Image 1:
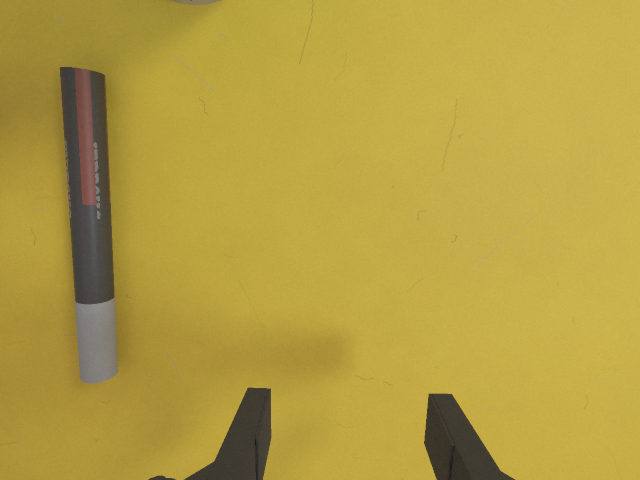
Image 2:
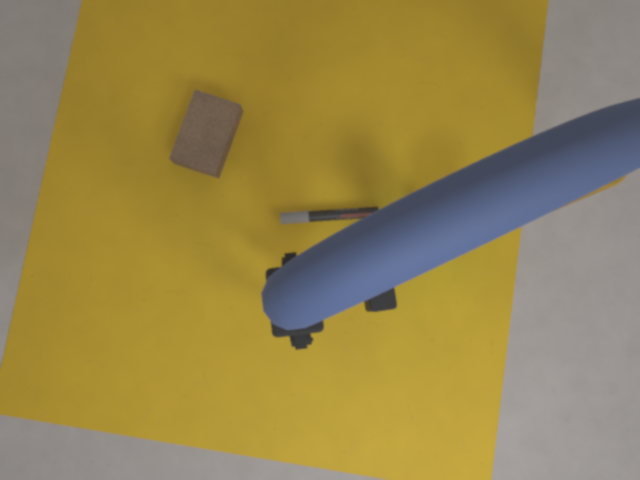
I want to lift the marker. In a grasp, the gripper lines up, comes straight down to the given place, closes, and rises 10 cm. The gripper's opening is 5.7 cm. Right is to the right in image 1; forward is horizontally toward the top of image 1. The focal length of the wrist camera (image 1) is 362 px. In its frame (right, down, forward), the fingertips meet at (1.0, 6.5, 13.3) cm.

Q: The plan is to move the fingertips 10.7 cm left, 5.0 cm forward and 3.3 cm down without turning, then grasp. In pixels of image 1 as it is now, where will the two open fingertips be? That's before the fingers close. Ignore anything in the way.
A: (33, 258) and (164, 261)

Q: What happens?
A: The fingers miss it, and close on air.
